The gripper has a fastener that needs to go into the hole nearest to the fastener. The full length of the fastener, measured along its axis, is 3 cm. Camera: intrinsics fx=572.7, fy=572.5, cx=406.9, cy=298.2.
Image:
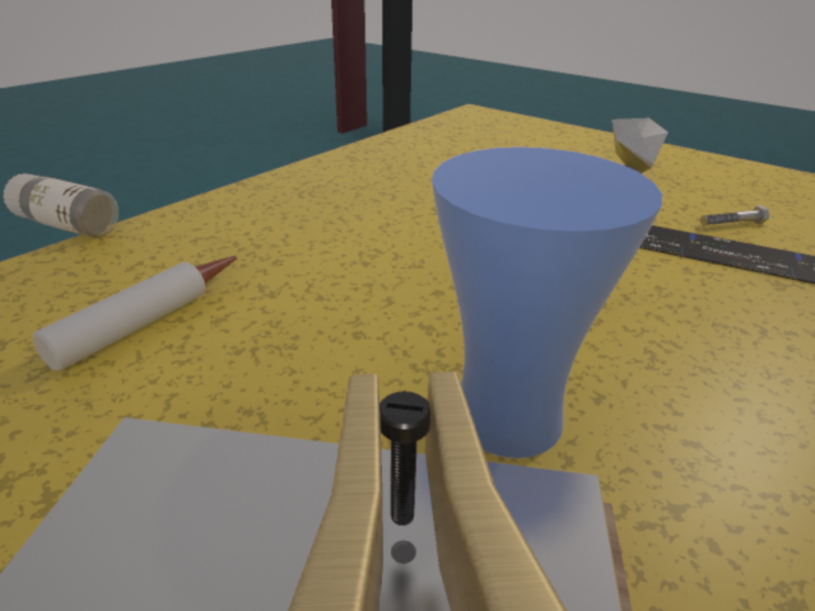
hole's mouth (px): (403, 551)
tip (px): (402, 516)
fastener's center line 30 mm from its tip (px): (404, 407)
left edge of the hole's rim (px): (390, 551)
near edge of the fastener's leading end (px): (402, 526)
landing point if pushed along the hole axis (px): (401, 547)
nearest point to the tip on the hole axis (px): (404, 520)

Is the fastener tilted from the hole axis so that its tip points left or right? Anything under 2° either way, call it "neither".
neither
